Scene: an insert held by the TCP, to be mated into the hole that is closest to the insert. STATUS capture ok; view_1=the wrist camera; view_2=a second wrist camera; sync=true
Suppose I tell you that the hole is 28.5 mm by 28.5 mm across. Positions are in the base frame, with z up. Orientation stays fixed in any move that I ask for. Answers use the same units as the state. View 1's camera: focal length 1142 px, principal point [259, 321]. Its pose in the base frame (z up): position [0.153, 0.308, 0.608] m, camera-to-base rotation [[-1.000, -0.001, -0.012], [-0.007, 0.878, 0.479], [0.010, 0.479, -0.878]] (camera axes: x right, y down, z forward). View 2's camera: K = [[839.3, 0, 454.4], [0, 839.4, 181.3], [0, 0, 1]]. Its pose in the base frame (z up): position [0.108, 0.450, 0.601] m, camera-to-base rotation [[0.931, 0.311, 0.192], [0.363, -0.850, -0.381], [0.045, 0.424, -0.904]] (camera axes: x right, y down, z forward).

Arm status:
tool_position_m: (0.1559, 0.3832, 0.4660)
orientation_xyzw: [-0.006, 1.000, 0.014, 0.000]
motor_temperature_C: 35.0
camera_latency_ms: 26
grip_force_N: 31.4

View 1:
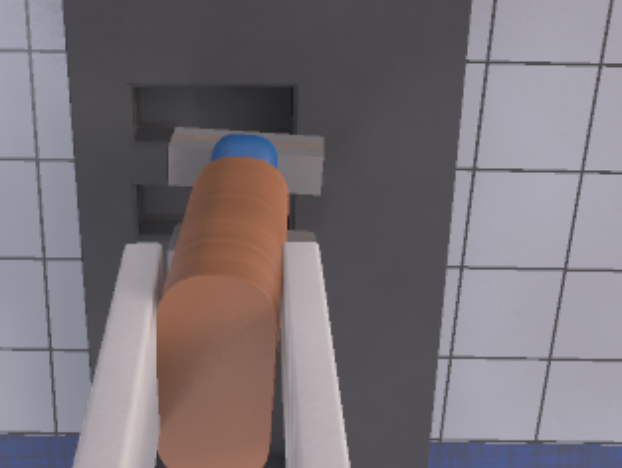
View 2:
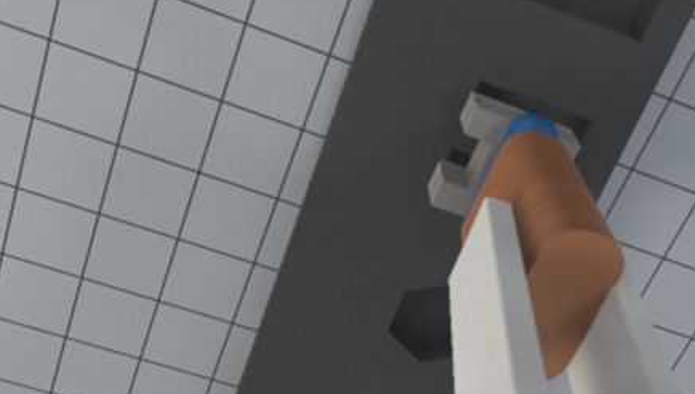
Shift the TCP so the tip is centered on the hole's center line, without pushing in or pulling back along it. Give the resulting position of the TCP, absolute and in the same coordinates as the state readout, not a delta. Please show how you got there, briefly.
Now at (0.1559, 0.3832, 0.4660)
Move by (0.0061, -0.0021, 0.0000)
x: 0.1559 + 0.0061 = 0.1620
y: 0.3832 - 0.0021 = 0.3811
z: 0.4660 + 0.0000 = 0.4660
Answer: (0.1620, 0.3811, 0.4660)
